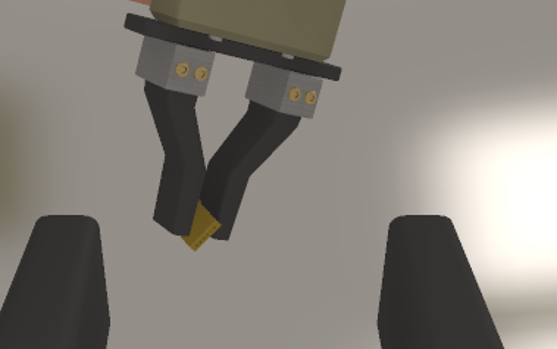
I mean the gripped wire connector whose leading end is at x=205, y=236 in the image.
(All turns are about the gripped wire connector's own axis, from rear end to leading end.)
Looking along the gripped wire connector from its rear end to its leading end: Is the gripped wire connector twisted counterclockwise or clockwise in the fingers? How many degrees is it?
Counterclockwise, 30 deg
